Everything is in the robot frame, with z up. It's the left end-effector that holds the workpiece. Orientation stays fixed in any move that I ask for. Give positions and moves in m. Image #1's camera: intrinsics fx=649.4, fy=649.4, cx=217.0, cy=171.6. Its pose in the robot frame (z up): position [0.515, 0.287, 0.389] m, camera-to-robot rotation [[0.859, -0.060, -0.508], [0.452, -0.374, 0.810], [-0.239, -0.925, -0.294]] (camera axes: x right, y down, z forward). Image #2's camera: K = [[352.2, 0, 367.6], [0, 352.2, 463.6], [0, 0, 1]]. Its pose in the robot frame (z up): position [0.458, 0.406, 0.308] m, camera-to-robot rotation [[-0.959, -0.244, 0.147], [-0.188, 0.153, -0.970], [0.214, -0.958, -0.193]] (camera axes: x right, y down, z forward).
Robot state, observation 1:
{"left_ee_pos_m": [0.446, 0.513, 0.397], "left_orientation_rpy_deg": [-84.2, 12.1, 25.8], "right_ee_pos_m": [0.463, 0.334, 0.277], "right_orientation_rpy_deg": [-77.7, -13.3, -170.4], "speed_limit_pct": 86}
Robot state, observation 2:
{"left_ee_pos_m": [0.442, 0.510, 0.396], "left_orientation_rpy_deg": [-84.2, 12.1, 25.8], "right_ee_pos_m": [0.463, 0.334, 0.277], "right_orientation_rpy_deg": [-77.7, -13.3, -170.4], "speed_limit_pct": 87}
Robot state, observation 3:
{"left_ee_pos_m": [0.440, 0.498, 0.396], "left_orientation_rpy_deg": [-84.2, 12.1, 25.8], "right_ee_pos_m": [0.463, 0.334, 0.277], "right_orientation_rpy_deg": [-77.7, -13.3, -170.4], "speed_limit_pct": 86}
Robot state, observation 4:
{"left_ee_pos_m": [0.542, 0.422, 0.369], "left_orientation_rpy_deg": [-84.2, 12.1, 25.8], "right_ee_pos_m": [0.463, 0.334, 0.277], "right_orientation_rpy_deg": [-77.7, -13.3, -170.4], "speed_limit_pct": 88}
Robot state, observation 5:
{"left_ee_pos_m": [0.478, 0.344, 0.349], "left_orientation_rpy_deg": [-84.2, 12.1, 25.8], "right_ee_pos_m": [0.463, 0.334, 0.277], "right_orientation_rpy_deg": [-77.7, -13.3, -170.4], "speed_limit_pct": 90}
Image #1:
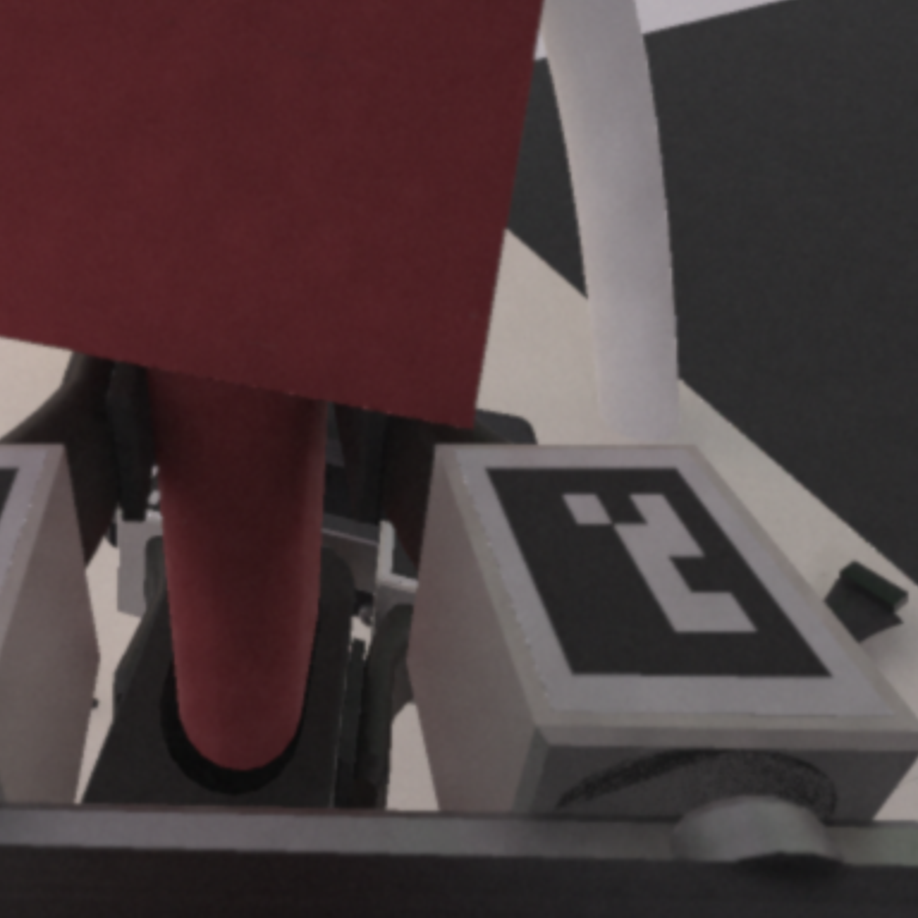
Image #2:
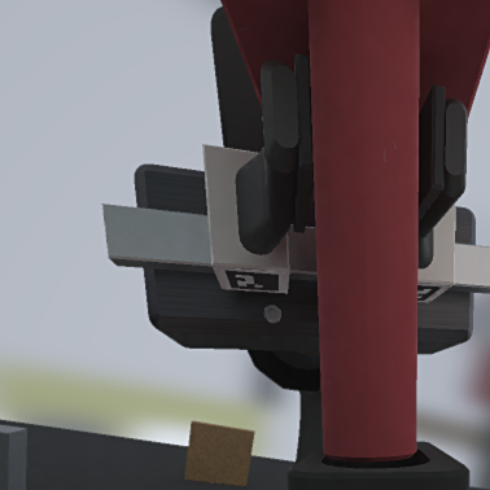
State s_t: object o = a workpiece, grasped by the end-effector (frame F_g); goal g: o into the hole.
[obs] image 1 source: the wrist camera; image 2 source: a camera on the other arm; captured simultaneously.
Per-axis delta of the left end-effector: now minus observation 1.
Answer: [0.032, -0.169, -0.048]

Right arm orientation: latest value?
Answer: [-77.7, -13.3, -170.4]
